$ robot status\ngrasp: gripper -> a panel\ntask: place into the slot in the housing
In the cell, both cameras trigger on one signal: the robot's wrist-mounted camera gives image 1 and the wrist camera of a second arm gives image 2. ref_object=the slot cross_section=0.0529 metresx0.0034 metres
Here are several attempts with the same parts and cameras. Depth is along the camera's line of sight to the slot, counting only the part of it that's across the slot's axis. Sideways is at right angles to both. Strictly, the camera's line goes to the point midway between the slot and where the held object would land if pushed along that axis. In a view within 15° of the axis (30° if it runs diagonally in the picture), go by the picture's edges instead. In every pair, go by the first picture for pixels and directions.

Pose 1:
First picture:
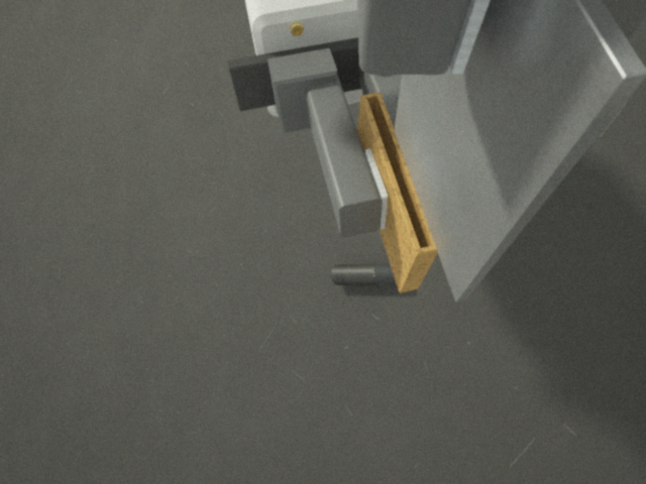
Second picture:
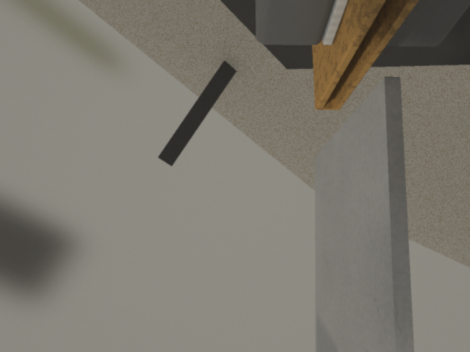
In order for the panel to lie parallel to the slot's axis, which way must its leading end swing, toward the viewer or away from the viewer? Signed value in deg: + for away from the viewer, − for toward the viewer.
-1.2
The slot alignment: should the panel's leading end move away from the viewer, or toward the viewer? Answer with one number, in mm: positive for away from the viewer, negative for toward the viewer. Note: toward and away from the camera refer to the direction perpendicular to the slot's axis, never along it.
15.3
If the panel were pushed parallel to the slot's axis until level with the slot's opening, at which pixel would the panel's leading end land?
(421,221)
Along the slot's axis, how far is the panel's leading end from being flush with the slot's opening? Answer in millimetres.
7.9 mm

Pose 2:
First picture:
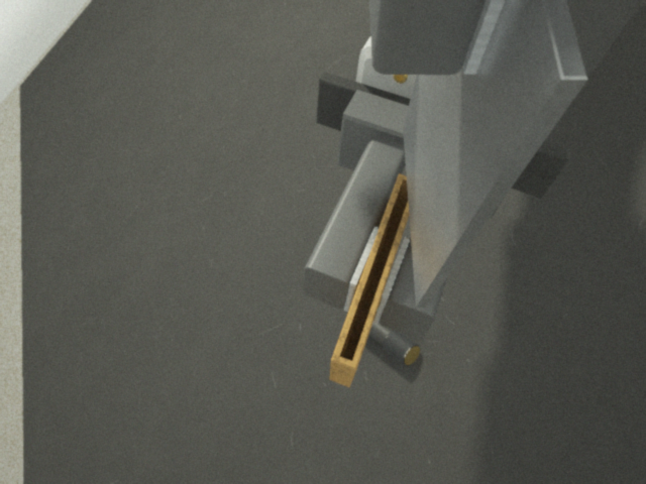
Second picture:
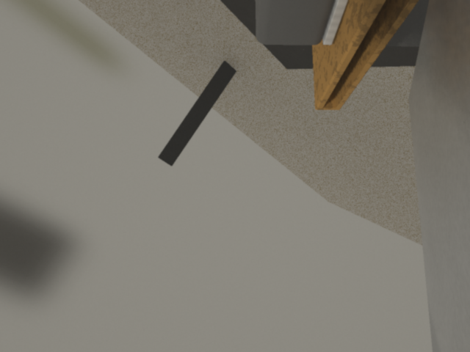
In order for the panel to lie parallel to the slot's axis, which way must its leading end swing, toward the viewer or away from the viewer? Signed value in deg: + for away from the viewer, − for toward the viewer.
0.0
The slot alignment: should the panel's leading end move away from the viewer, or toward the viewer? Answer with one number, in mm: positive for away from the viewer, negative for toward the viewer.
-15.1
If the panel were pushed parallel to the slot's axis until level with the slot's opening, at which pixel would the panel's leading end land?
(410,219)
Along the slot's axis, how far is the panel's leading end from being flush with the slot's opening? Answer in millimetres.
4.5 mm
